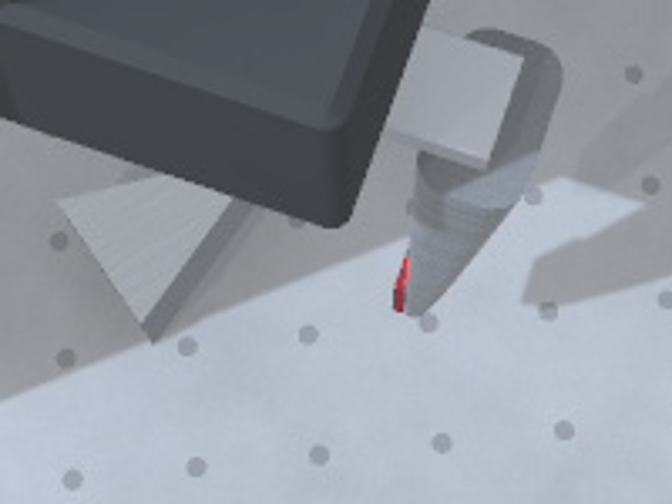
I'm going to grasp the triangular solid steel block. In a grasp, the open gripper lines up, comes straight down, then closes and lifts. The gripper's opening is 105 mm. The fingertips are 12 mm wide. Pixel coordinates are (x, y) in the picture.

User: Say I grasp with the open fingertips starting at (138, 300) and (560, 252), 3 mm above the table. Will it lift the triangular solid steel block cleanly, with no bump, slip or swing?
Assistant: No
